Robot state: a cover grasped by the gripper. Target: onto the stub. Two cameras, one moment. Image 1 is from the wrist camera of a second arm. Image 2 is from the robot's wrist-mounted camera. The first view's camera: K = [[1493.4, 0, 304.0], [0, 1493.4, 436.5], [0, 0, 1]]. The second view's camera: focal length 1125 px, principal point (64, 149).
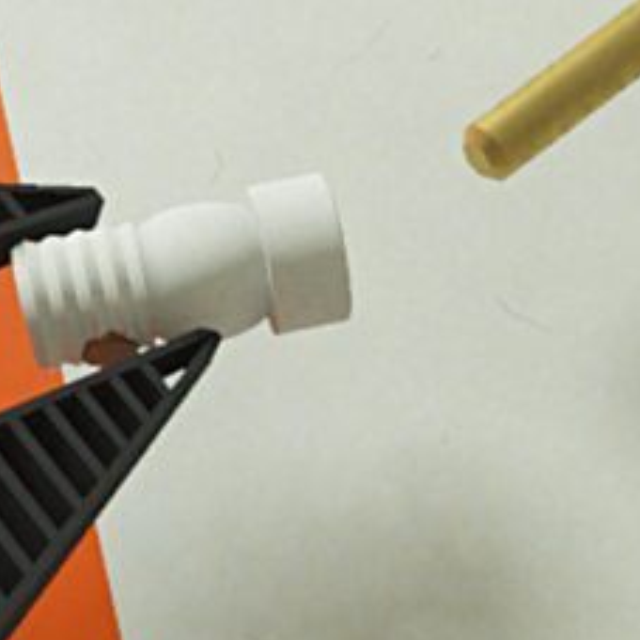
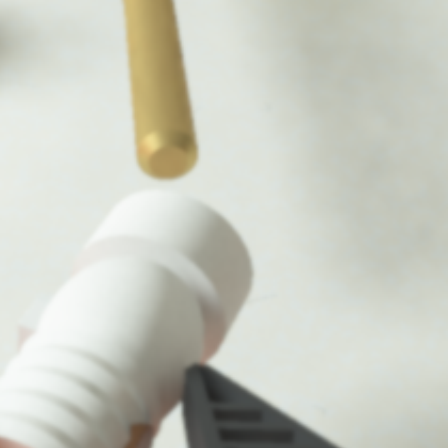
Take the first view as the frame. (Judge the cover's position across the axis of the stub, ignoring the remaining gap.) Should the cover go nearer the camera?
No
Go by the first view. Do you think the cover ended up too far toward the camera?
Yes
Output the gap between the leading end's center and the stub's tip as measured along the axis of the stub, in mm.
27.0 mm
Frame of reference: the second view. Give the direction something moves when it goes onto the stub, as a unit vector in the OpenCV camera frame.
[0.00, -0.57, 0.82]
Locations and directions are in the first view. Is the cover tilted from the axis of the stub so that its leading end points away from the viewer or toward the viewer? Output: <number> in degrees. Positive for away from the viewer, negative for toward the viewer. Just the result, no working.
-9
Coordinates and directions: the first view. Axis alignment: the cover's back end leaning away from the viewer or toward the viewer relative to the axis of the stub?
away
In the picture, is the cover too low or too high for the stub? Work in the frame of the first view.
It's too high in the picture.
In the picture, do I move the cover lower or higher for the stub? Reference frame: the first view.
Move it lower in the picture.
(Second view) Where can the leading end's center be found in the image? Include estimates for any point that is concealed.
(178, 256)
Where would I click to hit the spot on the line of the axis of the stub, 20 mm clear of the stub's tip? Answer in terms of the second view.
(178, 246)
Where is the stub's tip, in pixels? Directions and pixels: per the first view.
(477, 160)
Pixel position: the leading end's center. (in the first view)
(334, 247)
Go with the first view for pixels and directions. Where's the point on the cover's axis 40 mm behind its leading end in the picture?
(51, 304)
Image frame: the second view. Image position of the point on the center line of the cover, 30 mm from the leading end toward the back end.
(77, 408)
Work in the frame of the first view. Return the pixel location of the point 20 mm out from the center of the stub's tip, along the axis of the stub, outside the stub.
(374, 237)
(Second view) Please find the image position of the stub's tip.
(168, 162)
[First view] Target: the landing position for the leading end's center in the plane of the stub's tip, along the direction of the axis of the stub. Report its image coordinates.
(476, 141)
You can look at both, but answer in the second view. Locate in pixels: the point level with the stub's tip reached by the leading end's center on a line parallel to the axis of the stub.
(163, 140)
